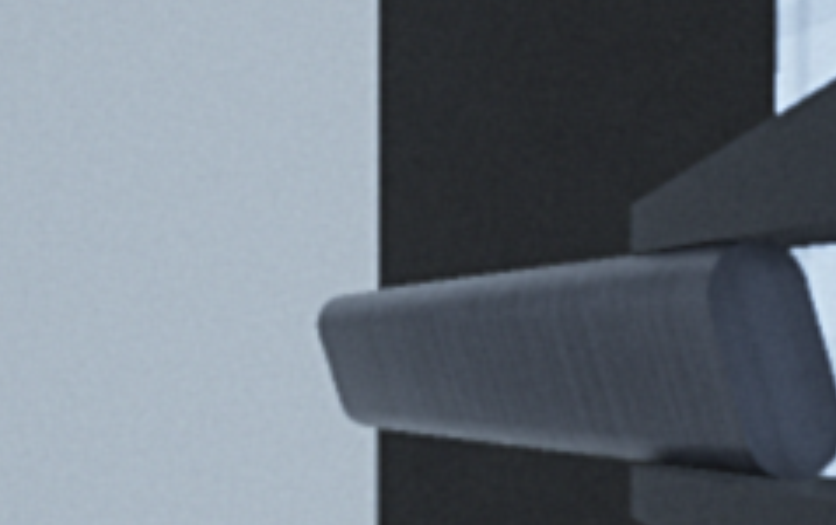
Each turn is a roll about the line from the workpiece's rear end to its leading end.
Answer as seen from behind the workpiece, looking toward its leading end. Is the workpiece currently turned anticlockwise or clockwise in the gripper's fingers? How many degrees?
Anticlockwise, 18°

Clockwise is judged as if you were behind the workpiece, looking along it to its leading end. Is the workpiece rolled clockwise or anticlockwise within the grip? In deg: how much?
Anticlockwise, 18°

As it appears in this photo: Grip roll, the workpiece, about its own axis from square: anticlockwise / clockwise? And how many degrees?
Anticlockwise, 18°

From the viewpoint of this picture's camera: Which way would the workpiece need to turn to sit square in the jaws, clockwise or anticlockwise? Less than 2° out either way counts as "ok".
Clockwise
